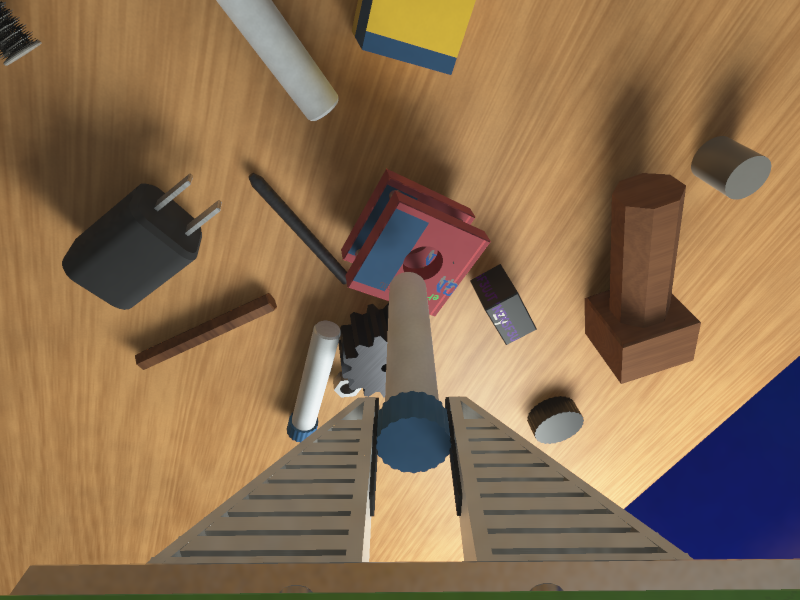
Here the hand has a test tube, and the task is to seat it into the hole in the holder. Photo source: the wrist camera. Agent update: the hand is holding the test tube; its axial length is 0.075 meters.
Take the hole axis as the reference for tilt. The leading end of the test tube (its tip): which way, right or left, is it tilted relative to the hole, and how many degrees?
Right, 7°
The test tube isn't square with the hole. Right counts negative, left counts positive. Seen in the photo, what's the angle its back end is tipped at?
7°
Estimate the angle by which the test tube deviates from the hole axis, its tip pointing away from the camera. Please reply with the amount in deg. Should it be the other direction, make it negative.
+14
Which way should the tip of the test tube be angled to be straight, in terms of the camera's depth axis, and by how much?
Toward the camera, 14°
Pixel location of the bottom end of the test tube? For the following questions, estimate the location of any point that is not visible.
(407,287)
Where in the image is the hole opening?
(423,263)
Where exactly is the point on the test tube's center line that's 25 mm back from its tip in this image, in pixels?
(409,324)
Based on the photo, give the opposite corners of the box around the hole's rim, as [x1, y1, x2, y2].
[402, 246, 442, 280]
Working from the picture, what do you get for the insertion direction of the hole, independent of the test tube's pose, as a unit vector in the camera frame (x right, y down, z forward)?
[-0.18, -0.62, 0.76]
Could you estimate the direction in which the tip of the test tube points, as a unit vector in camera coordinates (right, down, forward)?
[0.00, -0.47, 0.88]
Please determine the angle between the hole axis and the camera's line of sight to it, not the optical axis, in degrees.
37 degrees
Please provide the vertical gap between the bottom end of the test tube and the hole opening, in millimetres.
11.6 mm
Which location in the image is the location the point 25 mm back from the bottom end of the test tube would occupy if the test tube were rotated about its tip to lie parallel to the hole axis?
(423,336)
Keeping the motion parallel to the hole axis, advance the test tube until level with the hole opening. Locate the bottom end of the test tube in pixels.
(401,268)
